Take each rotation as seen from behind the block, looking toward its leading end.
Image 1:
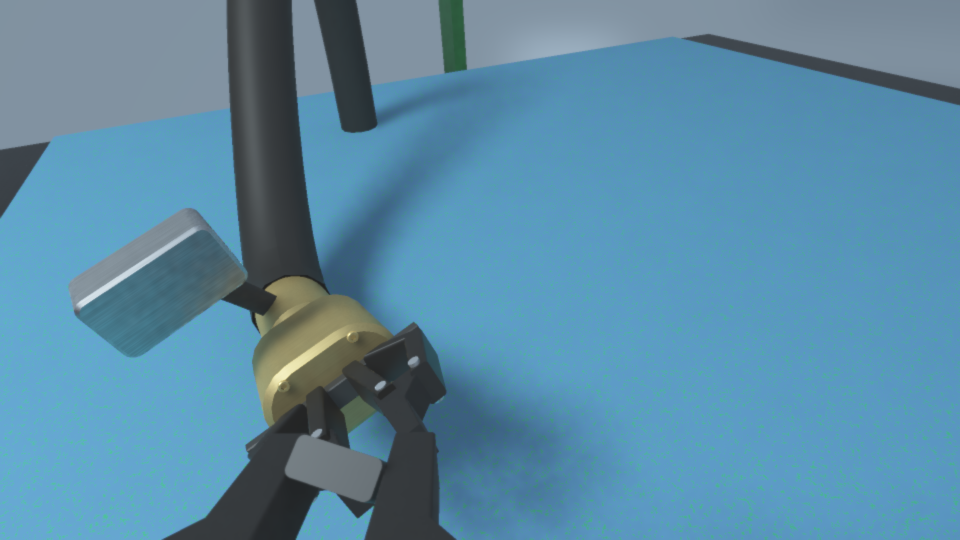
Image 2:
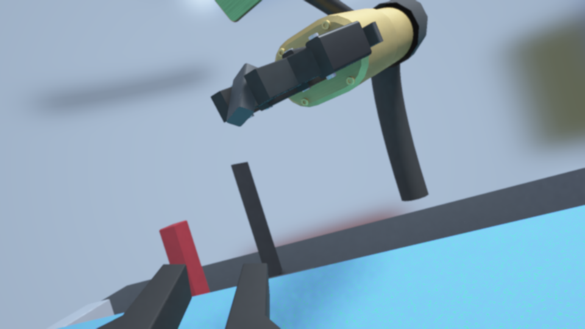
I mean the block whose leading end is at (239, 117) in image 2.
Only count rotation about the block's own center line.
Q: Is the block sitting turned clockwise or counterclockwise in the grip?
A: Clockwise
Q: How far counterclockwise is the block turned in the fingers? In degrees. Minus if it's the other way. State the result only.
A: -17
